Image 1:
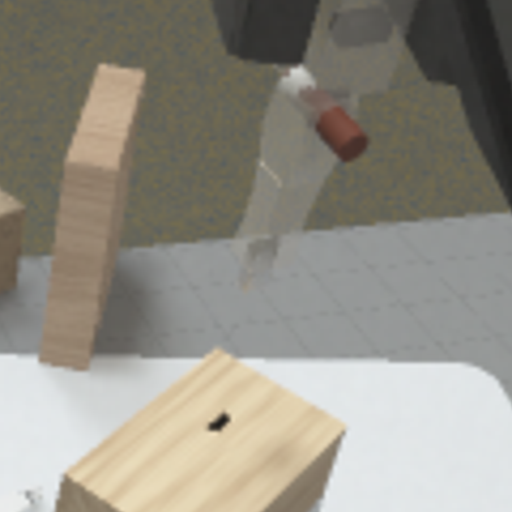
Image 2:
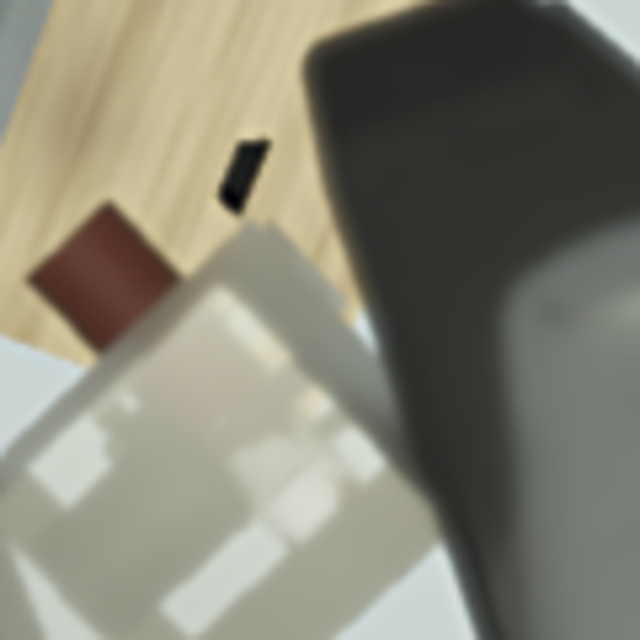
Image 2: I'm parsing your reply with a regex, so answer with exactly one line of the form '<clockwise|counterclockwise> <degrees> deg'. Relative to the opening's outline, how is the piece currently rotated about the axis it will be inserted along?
clockwise 25.1 deg
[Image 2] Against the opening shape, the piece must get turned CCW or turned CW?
CCW
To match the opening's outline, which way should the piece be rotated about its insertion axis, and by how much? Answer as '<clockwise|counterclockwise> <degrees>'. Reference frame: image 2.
counterclockwise 25.1
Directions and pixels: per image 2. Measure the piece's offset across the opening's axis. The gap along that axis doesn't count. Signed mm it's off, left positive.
-1.3 mm
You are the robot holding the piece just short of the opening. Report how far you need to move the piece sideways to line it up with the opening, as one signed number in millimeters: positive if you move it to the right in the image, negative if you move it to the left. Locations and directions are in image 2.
-1.3 mm
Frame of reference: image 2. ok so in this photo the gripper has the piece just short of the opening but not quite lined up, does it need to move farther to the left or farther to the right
farther to the left
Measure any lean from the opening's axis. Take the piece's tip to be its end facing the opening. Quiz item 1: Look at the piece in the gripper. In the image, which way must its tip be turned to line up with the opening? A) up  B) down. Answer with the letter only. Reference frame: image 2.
A
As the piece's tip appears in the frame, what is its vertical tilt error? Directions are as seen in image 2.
Tip tilted down
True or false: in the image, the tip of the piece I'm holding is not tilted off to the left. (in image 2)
True
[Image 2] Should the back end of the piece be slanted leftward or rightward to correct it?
It should be slanted rightward.
